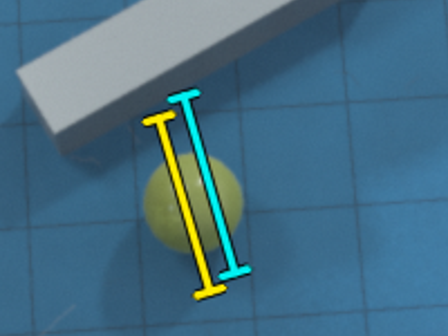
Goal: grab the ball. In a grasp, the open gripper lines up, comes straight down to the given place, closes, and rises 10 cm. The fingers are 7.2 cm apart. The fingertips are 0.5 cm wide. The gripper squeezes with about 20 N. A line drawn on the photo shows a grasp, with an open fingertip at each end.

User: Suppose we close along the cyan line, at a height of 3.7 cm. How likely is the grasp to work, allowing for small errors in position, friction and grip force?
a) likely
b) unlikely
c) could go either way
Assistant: b
